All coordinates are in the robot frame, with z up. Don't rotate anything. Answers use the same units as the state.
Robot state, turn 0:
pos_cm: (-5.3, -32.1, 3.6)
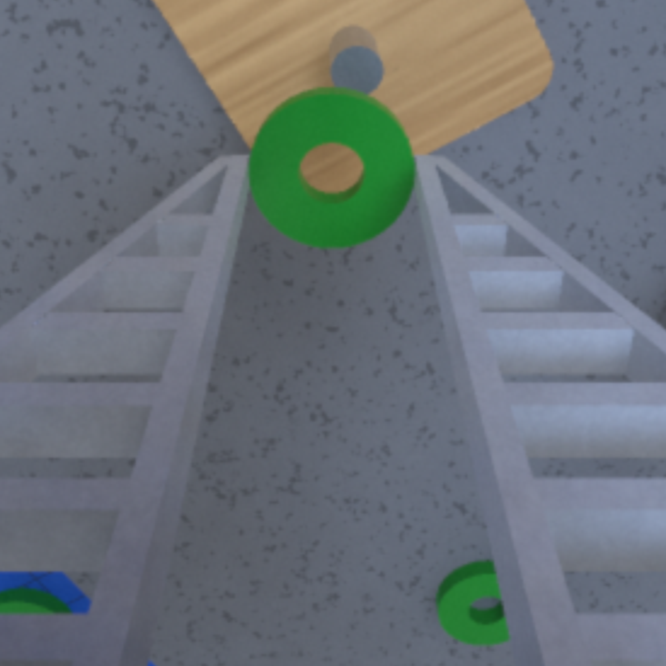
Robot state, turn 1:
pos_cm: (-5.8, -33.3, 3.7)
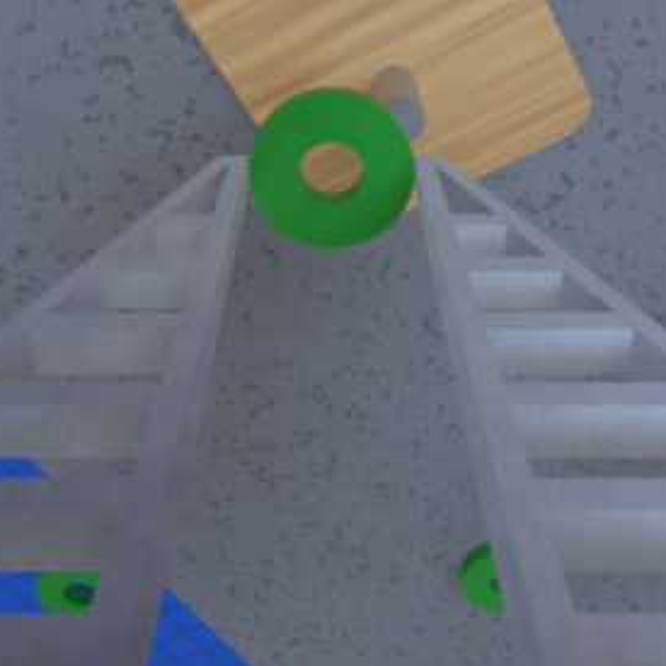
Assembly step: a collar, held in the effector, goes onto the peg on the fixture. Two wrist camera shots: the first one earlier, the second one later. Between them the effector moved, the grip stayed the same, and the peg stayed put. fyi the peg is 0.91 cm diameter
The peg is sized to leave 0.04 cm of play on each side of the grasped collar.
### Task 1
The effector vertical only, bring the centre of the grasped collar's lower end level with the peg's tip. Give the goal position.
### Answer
(-5.8, -33.3, 2.1)
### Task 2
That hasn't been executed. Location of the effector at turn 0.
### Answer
(-5.3, -32.1, 3.6)
